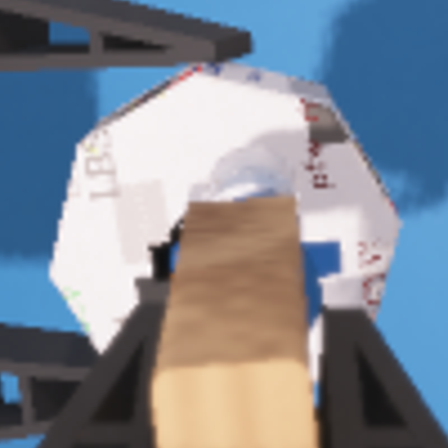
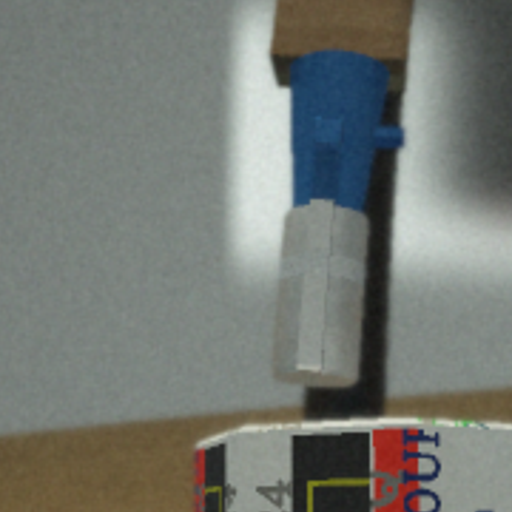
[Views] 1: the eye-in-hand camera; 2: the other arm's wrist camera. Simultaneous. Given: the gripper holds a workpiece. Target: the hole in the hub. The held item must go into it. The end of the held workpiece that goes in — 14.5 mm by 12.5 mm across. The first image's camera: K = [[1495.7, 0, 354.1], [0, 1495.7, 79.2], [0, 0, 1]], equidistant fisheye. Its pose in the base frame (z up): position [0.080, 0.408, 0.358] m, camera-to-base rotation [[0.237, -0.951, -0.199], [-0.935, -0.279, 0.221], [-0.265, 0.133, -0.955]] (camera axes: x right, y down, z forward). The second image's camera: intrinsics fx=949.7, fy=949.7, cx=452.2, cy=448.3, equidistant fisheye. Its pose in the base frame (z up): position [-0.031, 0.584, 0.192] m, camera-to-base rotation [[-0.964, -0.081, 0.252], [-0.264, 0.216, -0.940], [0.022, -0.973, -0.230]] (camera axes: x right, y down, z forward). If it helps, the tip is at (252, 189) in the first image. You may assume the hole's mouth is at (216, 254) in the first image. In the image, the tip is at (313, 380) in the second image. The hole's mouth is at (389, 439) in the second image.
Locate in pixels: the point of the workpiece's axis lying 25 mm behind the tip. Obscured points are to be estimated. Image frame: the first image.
(251, 237)
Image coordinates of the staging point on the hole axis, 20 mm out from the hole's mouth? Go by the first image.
(210, 287)
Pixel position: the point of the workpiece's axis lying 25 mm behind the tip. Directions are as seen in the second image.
(326, 213)
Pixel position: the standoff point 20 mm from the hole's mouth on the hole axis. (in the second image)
(388, 294)
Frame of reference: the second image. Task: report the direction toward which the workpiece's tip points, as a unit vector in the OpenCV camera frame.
[-0.05, 0.99, -0.10]
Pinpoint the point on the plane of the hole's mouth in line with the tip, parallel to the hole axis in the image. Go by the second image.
(313, 445)
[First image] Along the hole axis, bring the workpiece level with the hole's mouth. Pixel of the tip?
(253, 178)
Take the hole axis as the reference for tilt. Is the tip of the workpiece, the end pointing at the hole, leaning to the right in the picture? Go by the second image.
No
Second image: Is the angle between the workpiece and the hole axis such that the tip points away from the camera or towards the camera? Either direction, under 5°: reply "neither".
neither
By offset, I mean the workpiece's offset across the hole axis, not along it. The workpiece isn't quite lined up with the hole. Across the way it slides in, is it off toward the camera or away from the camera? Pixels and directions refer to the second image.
away
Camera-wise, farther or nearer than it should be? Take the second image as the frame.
Farther
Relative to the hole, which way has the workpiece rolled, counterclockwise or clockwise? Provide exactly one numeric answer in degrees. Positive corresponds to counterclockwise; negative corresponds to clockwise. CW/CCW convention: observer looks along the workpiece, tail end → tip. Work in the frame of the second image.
-4
